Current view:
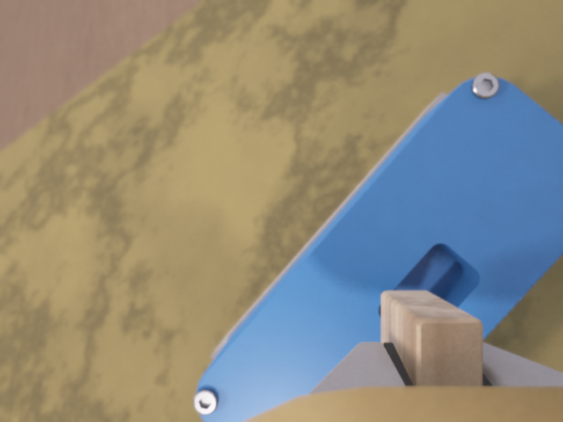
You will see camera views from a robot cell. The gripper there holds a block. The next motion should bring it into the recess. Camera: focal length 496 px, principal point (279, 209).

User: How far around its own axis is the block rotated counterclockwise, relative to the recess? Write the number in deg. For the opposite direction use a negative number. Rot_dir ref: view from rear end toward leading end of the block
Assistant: 41
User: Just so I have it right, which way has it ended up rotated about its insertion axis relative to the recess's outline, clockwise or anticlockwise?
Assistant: Anticlockwise
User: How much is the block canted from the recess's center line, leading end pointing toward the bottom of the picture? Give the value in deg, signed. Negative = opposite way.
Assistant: 0
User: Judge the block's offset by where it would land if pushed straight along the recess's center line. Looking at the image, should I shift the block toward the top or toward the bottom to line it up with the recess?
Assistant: Shift it toward the top of the image.
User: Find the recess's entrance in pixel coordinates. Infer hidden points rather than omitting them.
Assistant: (428, 294)
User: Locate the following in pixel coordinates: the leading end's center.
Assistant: (405, 338)
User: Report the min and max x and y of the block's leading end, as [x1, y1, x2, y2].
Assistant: [382, 292, 427, 383]
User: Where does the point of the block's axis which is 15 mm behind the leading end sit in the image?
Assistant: (424, 357)
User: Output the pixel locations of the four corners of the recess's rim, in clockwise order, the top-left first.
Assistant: (439, 238), (485, 277), (418, 351), (373, 311)
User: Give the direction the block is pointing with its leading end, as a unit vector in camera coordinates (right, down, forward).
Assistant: [-0.02, -0.01, 1.00]
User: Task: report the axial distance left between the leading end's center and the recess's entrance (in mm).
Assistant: 16.4
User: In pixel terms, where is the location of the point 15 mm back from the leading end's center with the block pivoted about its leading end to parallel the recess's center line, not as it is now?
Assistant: (417, 357)
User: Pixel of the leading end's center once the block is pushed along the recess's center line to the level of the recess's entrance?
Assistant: (395, 322)
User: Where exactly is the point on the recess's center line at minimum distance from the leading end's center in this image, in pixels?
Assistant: (443, 307)
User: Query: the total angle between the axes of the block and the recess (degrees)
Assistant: 6
